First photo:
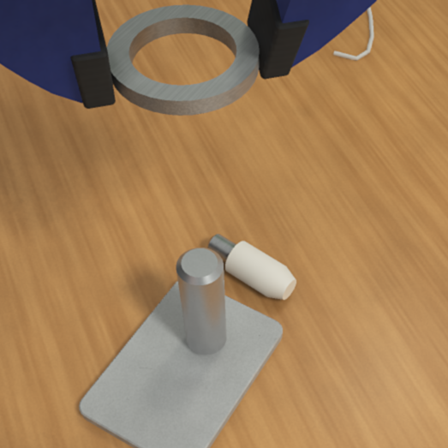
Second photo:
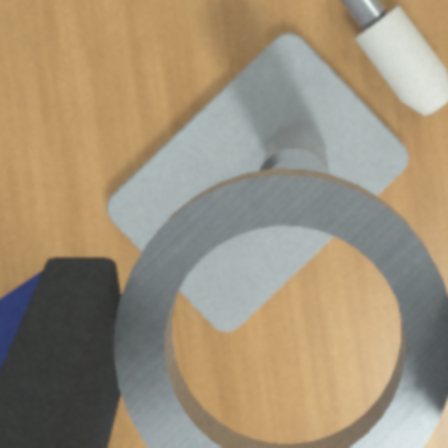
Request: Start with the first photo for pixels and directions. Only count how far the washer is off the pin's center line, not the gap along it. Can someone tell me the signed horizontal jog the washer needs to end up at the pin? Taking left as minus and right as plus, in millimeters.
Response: -0.9 mm
